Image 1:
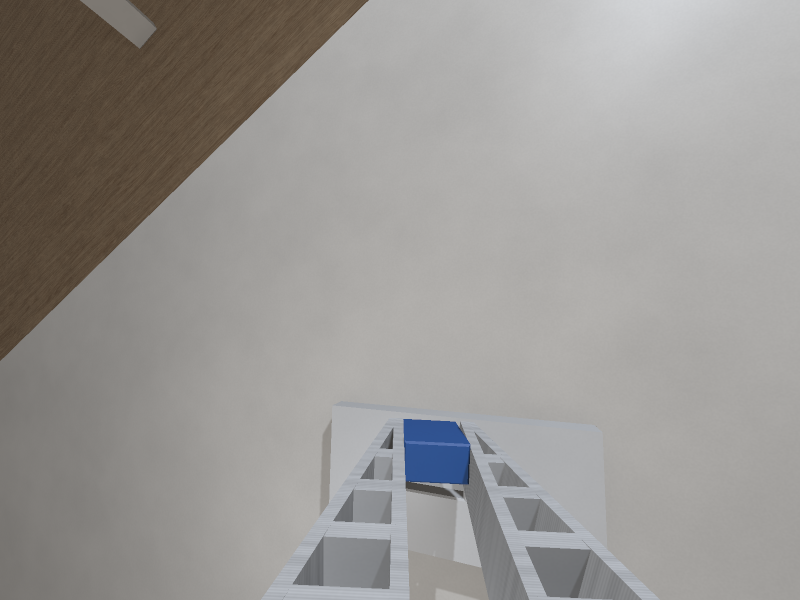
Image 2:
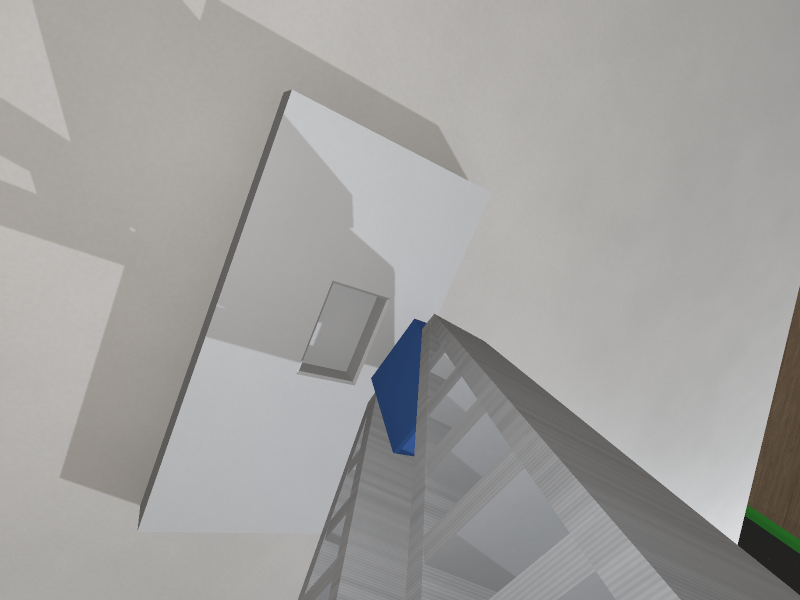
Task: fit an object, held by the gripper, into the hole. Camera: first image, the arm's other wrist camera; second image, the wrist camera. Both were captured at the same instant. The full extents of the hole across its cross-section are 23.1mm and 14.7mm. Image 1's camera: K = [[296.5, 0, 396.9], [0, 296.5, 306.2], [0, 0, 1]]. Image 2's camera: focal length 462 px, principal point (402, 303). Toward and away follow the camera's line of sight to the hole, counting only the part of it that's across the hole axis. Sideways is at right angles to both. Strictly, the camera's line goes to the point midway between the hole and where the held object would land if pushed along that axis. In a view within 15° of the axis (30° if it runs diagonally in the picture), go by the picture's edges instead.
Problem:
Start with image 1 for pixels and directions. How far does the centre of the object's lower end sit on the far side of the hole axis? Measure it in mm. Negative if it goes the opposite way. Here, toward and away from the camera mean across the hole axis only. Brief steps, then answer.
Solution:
Image 1: leading end at (427, 435), hole at (433, 474)
Image 2: leading end at (410, 353), hole at (344, 335)
Let g be the gap along the axis, d the offset away from image 1's camera, and s the offset to the right in image 1
s ≈ -8.2 mm
In image 1 it looks -11.0 mm out along the axis: 0.45 g + 0.89 d + 0.06 s = -11.0
In image 2 it looks 13.7 mm out along the axis: 0.49 g - 0.86 d + 0.14 s = 13.7
Solving: g = 5.1 mm, d = -14.4 mm
Answer: -14.4
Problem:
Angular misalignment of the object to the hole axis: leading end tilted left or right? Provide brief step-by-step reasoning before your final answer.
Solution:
Leading end at (427, 435)
20 mm back along its center line: (435, 458)
If it were straight, that would be at (415, 456)
The difference has a component of 18.7 px right
At about 3.31 px/mm, that's 18.7 / 3.31 = 5.6 mm
Its rear end leans asin(5.6 / 20) = 16° that way, so its leading end points left
Answer: left
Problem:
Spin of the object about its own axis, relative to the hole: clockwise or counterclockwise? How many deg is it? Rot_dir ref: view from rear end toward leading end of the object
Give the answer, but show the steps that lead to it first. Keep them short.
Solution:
Across its leading end, its midline runs from (402, 434) to (452, 437)
Matched to the hole, that would run from (402, 435) to (452, 435)
So it's rolled about 2° clockwise
Answer: 2° clockwise
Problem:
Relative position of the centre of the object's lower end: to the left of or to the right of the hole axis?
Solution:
left
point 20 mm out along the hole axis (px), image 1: (422, 502)
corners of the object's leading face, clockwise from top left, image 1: (403, 419), (453, 422), (452, 451), (402, 448)
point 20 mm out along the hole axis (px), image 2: (373, 373)
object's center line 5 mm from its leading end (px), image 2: (416, 367)
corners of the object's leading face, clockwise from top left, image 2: (414, 319), (448, 331), (408, 384), (373, 375)
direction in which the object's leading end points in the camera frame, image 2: [-0.26, -0.59, 0.76]
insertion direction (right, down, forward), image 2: [-0.41, -0.33, 0.85]
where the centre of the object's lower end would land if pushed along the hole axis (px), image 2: (402, 345)
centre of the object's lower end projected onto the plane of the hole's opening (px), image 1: (430, 431)
